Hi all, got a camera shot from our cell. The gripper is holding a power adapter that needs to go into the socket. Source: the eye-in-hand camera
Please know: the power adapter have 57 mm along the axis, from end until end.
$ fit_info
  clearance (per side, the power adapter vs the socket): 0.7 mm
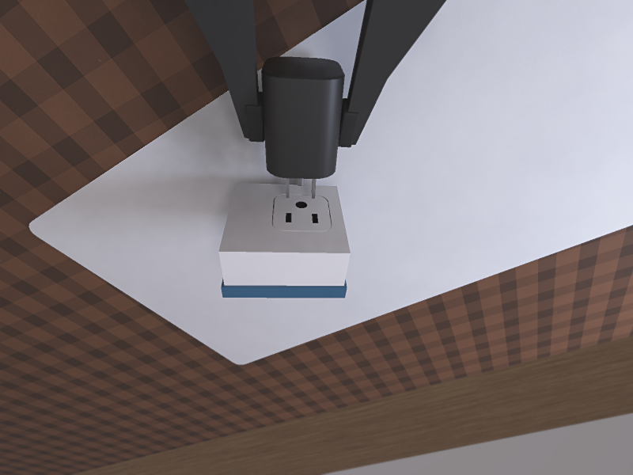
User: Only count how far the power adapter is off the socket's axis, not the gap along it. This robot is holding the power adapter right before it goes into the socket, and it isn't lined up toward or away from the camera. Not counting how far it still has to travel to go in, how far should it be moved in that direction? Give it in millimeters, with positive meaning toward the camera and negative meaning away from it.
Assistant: +12 mm
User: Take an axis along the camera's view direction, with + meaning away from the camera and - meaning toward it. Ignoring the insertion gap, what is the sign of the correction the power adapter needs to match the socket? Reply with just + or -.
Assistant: -
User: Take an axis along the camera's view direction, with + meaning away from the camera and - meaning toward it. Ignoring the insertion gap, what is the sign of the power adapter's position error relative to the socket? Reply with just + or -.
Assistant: +
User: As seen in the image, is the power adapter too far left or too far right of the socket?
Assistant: Too far left
